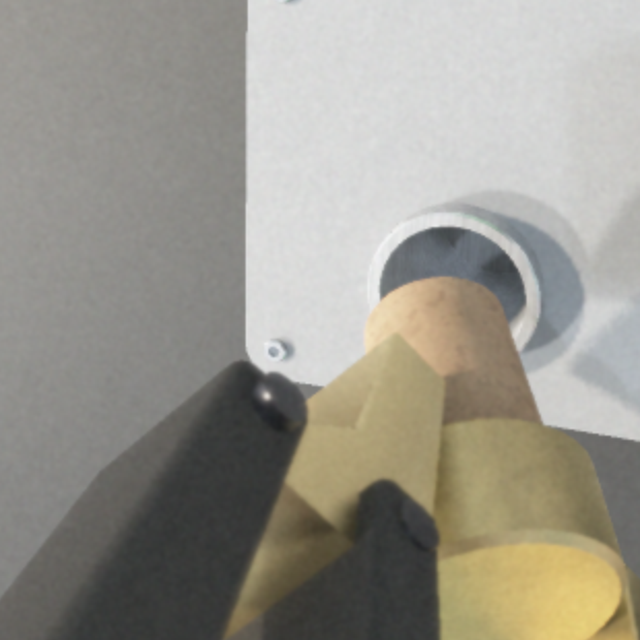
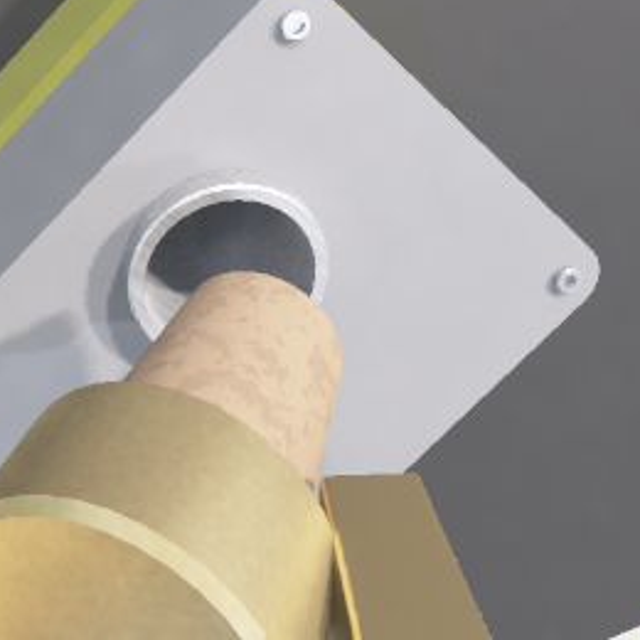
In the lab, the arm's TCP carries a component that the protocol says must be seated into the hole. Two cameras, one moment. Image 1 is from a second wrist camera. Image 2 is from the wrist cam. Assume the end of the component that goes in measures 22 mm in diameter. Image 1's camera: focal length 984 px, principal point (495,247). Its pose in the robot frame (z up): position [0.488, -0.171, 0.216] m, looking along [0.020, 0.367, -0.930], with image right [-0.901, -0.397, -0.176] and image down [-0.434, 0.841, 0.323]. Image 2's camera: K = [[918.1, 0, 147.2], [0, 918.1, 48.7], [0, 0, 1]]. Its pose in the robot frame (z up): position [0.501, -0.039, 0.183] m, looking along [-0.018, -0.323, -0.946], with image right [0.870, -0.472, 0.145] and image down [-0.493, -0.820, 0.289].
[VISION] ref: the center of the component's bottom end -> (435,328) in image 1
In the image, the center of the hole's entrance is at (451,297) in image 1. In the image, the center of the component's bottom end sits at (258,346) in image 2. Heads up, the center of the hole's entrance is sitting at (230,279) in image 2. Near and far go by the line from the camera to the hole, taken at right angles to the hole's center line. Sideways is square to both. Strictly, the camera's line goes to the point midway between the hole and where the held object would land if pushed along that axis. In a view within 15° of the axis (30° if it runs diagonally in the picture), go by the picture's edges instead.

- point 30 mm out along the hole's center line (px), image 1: (399,387)
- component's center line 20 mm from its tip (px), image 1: (457,444)
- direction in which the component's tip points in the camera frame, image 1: [-0.18, -0.66, 0.72]
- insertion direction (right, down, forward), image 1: [0.18, -0.32, 0.93]
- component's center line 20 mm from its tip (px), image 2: (201,464)
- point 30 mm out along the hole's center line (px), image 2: (300,438)
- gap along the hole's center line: 0.0132 m
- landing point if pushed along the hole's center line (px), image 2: (232,285)
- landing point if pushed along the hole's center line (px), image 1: (455,293)
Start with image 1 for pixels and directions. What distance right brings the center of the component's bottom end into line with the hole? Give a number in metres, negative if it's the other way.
-0.0001
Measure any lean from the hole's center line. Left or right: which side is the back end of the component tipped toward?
Right
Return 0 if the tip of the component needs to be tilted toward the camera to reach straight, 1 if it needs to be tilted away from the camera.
1
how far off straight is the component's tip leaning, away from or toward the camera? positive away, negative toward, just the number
-12°
